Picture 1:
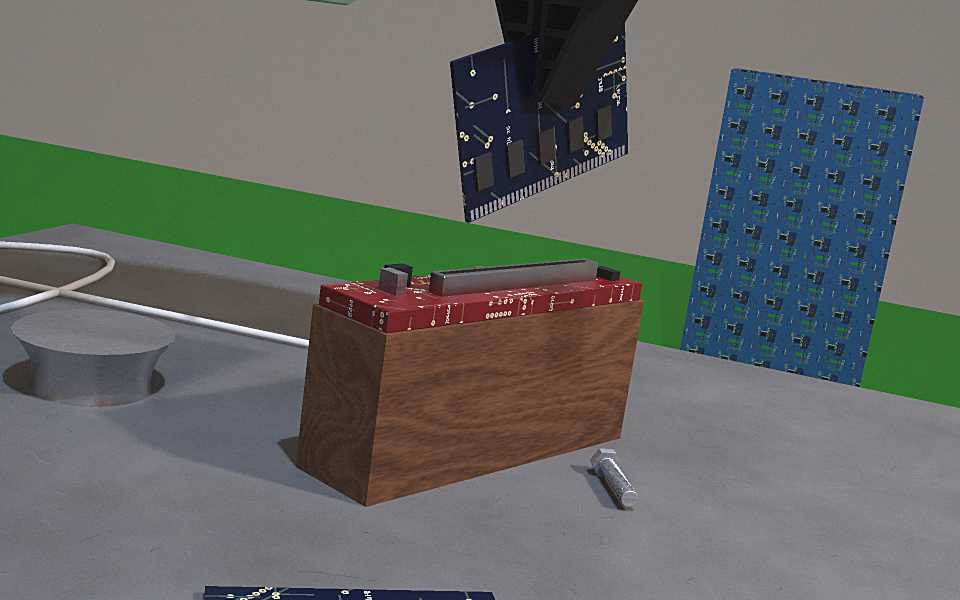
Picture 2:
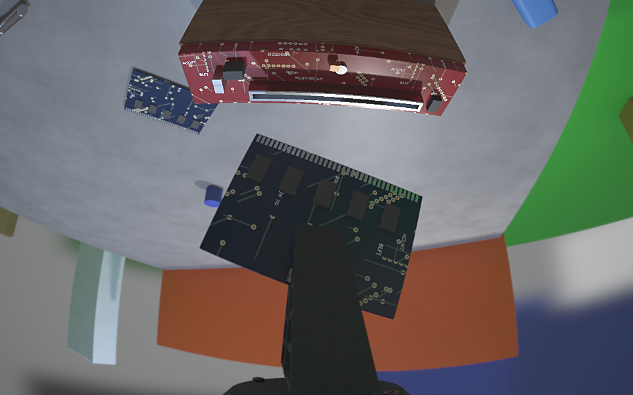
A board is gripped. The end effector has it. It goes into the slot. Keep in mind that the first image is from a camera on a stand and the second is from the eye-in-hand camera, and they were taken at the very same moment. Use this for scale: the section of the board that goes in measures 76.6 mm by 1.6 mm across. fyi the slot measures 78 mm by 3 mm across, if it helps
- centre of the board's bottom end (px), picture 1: (550, 186)
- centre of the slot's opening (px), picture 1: (520, 266)
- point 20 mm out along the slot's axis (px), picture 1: (528, 210)
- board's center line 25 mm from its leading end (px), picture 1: (546, 116)
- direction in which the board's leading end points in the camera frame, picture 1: [0.08, 0.88, 0.47]
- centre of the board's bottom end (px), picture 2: (340, 164)
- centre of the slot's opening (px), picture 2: (338, 99)
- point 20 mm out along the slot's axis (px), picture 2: (340, 134)
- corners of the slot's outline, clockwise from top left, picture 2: (253, 94), (418, 105), (416, 109), (253, 98)
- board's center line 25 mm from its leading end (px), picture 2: (322, 217)
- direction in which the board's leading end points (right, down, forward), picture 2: [0.32, -0.86, 0.40]
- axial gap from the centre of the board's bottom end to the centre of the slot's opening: 30.3 mm
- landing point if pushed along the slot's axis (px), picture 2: (337, 110)
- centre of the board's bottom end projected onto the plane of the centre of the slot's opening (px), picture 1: (537, 271)
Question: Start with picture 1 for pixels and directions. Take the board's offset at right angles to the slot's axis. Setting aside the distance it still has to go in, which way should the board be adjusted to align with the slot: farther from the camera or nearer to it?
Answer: Farther
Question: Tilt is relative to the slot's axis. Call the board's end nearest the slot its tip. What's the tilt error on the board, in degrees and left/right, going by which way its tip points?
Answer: 11° right
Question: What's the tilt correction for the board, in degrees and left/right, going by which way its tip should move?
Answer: 11° left
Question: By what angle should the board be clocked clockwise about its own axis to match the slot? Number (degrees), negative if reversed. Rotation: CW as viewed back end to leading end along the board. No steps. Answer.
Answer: -4
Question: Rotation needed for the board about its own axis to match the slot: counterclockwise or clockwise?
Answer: counterclockwise
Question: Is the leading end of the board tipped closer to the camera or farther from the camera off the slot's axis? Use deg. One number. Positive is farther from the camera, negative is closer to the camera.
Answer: 15
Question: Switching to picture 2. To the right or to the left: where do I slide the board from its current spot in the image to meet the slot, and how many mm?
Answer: To the right, 0.7 mm
